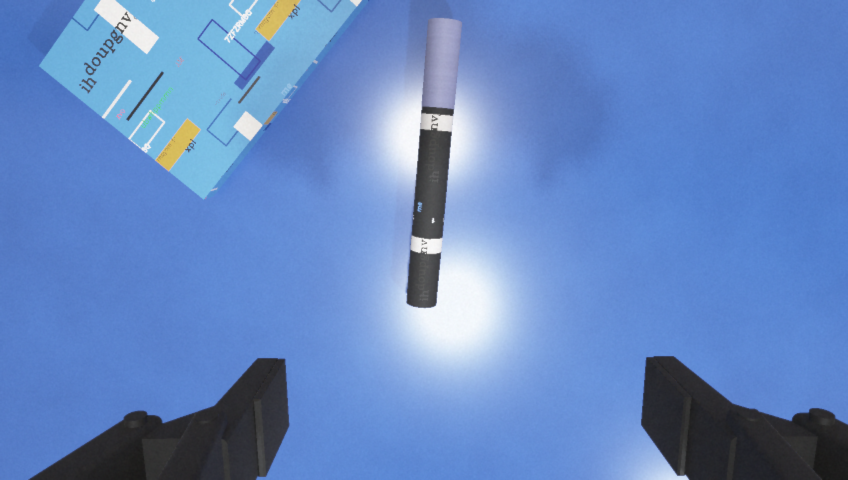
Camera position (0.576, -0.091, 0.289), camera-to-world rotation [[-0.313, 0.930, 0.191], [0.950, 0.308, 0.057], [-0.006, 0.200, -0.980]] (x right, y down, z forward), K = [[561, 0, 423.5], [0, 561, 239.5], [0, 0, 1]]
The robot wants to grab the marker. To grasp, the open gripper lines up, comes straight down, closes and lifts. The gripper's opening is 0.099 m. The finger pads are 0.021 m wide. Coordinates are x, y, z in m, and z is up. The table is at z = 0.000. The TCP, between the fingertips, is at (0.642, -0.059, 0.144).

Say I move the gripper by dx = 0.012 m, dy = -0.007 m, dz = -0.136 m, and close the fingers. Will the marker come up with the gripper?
Yes.

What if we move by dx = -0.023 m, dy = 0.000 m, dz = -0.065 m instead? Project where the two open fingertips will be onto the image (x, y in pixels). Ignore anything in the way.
(344, 261) and (602, 260)

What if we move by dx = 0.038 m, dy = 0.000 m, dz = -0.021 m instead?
(272, 463) and (574, 462)

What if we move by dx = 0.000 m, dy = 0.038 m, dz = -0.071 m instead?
(421, 338) and (664, 337)

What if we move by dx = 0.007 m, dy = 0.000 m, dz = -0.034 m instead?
(306, 365) and (597, 363)
